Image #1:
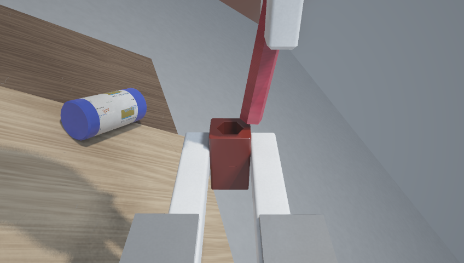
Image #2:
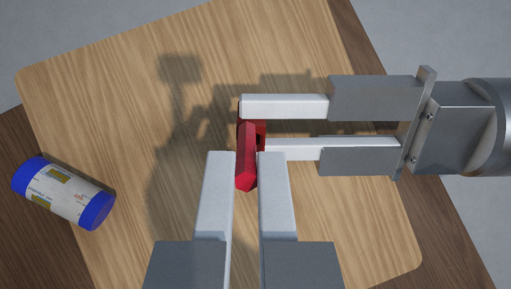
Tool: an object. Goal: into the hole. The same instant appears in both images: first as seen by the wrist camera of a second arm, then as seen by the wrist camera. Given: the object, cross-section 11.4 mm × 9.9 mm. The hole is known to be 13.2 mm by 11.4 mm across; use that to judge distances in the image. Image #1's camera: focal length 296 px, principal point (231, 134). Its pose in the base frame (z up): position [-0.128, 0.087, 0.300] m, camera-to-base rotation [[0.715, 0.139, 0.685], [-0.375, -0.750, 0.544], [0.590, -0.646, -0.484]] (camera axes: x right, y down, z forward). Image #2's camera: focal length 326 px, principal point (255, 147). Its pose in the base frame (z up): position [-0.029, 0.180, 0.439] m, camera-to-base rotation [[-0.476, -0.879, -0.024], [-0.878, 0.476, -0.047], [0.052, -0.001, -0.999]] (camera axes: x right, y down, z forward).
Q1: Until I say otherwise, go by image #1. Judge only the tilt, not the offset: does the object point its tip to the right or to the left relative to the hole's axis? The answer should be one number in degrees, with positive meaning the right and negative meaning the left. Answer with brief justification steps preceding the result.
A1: Tip at (250, 118)
30 mm back along its center line: (263, 61)
If it were straight, that would be at (253, 60)
The difference has a component of 10.1 px to the right
At about 2.27 px/mm, that's 10.1 / 2.27 = 4.4 mm
Its tail end leans asin(4.4 / 30) = 8° that way, so its tip points to the left
Answer: -8
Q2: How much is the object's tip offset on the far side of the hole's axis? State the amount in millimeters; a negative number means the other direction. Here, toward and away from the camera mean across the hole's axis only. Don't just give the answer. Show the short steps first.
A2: Image #1: tip at (250, 118), hole at (230, 127)
Image #2: tip at (247, 129), hole at (250, 139)
Let g be the gap along the axis, d the offset away from image #1's camera, and s the offset to the right in image #1
s ≈ 10.1 mm
In image #1 it looks 4.4 mm out along the axis: 0.84 g + 0.55 d - 0.02 s = 4.4
In image #2 it looks -2.1 mm across the axis (right is positive): -1.0 d + 0.06 s = -2.1
Solving: g = 3.7 mm, d = 2.7 mm
Answer: 2.7
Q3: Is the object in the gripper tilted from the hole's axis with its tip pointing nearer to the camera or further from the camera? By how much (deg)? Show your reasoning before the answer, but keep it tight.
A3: Tip at (250, 118)
30 mm back along its center line: (263, 61)
If it were straight, that would be at (253, 60)
The difference has a component of 0.3 px further from the camera
At about 0.83 px/mm, that's 0.3 / 0.83 = 0.4 mm
Its tail end leans asin(0.4 / 30) = 1° that way, so its tip points nearer to the camera
Answer: Nearer, 1 degree
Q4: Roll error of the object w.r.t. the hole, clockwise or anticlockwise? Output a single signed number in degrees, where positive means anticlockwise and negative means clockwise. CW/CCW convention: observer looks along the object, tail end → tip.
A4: 7
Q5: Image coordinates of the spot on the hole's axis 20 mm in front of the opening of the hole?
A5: (230, 91)
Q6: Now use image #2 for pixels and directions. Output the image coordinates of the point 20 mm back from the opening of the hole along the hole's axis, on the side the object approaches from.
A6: (250, 158)
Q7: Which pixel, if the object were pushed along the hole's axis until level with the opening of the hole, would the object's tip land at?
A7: (247, 126)
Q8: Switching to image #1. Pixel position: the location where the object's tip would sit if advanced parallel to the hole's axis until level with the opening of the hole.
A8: (250, 125)
